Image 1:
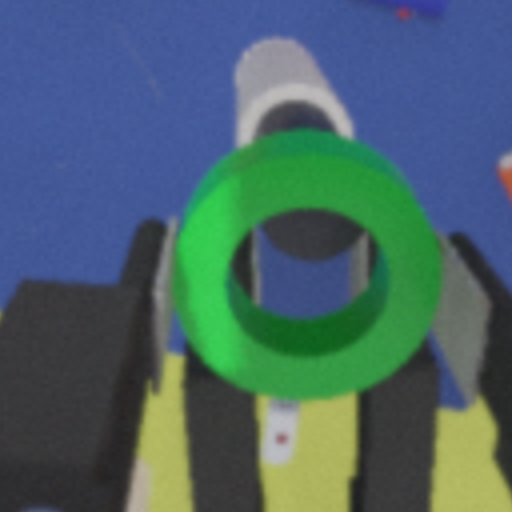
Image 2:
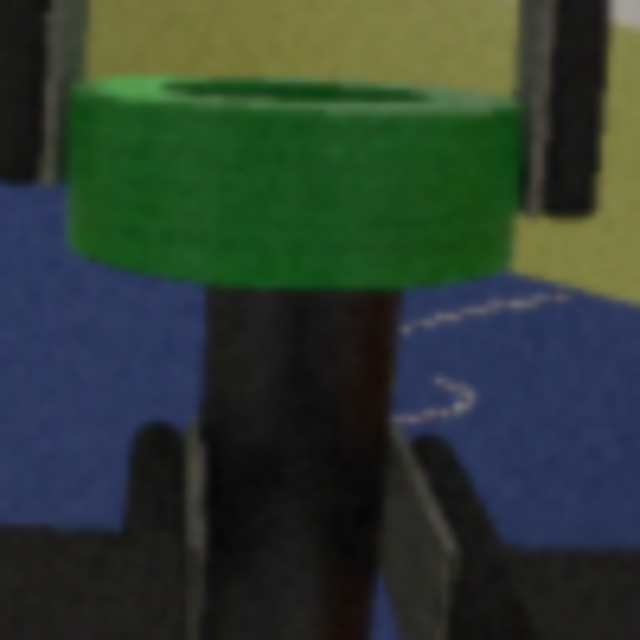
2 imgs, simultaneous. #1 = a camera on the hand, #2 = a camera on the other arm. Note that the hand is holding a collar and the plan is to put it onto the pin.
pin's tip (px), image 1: [315, 207]
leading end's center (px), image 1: [303, 250]
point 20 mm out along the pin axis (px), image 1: [324, 241]
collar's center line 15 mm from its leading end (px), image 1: [307, 281]
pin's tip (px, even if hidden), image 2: [306, 265]
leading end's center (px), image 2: [290, 245]
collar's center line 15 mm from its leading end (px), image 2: [295, 105]
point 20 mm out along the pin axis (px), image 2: [317, 87]
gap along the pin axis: 3.1 mm
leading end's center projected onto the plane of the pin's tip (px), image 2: [288, 274]
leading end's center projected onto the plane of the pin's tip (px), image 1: [302, 244]

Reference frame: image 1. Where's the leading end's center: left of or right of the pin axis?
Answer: left

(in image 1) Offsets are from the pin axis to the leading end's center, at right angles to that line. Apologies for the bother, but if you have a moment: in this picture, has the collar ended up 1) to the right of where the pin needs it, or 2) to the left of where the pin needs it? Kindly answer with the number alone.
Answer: 2

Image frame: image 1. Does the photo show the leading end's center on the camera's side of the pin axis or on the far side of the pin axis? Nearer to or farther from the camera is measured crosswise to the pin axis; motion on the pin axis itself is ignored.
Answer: far side

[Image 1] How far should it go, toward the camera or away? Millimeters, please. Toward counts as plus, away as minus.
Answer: +6.7 mm

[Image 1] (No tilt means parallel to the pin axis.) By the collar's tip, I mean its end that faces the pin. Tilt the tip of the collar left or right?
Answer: Left

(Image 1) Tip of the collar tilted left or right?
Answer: Right
